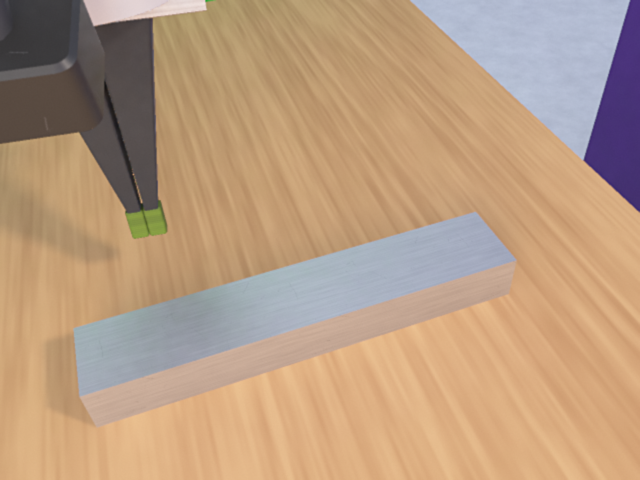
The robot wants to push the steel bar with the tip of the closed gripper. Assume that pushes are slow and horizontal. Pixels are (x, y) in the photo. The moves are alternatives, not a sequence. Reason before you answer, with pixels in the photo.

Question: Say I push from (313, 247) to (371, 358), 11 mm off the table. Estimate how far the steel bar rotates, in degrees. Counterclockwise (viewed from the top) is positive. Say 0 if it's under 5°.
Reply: Center of mass: (303, 310)
Looking along the push, its line passes 18 mm left of the center of mass.
Pushing on the left turns it clockwise.
Answer: -33

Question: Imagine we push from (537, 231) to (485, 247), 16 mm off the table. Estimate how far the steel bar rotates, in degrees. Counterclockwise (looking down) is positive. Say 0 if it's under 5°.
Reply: Center of mass: (303, 310)
The line of the push goes through the center of mass.
That leaves almost no lever to turn it.
Answer: 0

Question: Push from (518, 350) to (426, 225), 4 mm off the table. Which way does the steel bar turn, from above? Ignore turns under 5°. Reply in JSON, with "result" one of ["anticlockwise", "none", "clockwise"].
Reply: Center of mass: (303, 310)
Looking along the push, its line passes 81 mm right of the center of mass.
Pushing on the right turns it counterclockwise.
Answer: {"result": "anticlockwise"}
